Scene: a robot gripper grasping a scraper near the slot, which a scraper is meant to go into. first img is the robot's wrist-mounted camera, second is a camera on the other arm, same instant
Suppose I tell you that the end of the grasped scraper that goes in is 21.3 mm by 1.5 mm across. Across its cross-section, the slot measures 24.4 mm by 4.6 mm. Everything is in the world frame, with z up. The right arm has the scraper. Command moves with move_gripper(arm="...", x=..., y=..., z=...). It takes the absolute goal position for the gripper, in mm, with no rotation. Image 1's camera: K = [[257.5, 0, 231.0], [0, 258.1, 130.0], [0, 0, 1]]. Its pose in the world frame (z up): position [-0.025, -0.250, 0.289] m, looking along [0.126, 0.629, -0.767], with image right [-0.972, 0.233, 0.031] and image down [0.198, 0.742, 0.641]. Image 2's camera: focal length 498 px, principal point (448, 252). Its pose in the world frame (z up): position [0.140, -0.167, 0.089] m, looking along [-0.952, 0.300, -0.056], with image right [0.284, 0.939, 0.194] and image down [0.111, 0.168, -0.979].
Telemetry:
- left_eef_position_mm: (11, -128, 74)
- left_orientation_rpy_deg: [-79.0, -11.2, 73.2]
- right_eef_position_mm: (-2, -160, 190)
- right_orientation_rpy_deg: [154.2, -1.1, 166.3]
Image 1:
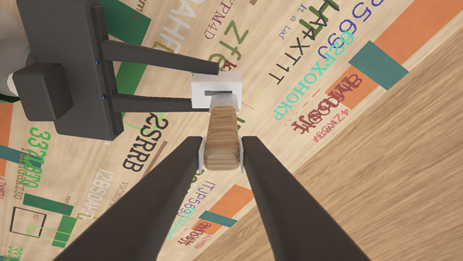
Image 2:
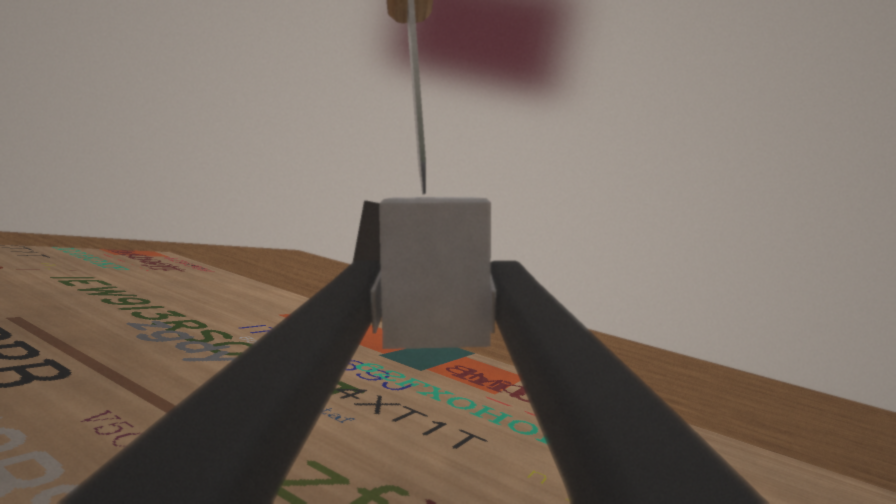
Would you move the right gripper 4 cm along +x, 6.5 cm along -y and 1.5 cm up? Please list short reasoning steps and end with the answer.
Now at (-2, -160, 190)
Move by (40, -65, 15)
x: -2 + 40 = 38
y: -160 - 65 = -225
z: 190 + 15 = 205
=> move_gripper(arm="right", x=38, y=-225, z=205)
